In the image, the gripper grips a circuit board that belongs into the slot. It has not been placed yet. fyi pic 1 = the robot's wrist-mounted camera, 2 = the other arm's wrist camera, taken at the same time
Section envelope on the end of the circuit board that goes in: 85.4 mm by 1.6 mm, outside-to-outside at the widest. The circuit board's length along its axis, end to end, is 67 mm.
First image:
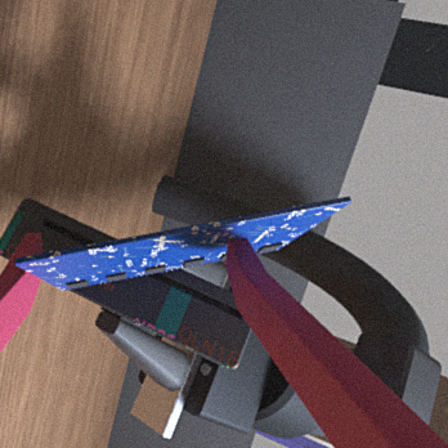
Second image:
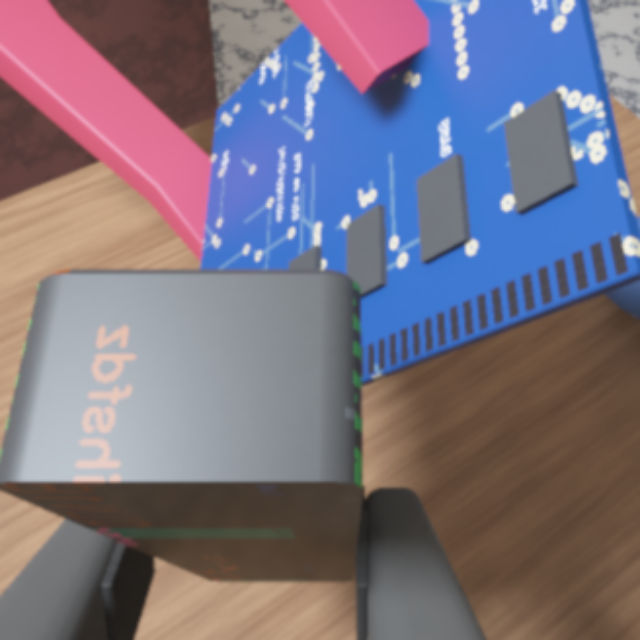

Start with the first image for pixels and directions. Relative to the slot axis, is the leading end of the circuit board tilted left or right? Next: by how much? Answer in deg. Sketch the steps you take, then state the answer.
Leading end at x=170, y=268
50 mm back along its center line: x=180, y=243
If it were straight, that would be at x=179, y=242
The difference has a component of 0.4 px right
At about 3.51 px/mm, that's 0.4 / 3.51 = 0.1 mm
Its rear end leans asin(0.1 / 50) = 0° that way
Answer: 0°

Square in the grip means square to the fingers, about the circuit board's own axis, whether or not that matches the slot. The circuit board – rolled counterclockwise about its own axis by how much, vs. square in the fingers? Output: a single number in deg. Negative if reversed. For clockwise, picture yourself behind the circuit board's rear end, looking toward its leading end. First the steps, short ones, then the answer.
Across its leading end, its midline runs from x=68, y=287 to x=271, y=249
Square in the fingers, that would run from x=67, y=269 to x=274, y=267
So it's rolled about 10° counterclockwise
Answer: 10

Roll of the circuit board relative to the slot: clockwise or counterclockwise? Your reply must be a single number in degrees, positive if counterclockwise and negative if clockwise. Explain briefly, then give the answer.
Across its leading end, its midline runs from x=68, y=287 to x=271, y=249
Matched to the slot, that would run from x=78, y=225 to x=269, y=314
So it's rolled about 36° counterclockwise
Answer: 36

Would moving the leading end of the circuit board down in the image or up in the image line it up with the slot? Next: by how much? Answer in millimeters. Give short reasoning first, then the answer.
Leading end at x=170, y=268, slot at x=138, y=266
Gap along the axis ≈ 0.2 mm
Pushed straight in, it lands at x=170, y=268
Its miss has a component of 2.2 px down in the image
Scale that way ≈ 2.56 px/mm
Offset = 2.2 / 2.56 = 0.9 mm
Answer: up, 0.9 mm

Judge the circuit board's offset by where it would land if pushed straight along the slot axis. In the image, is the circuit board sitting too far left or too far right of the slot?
Right
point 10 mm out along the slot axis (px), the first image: x=138, y=262
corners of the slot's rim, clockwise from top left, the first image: x=48, y=220, x=239, y=310, x=237, y=316, x=45, y=225
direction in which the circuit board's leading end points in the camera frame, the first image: [0.02, 0.32, 0.95]
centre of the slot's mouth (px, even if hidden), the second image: x=306, y=418
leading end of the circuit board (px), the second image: x=340, y=393
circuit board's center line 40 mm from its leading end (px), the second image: x=340, y=121
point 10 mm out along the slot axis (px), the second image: x=308, y=346
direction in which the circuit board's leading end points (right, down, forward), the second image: [0.00, 0.86, -0.51]
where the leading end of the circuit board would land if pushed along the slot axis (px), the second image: x=340, y=394
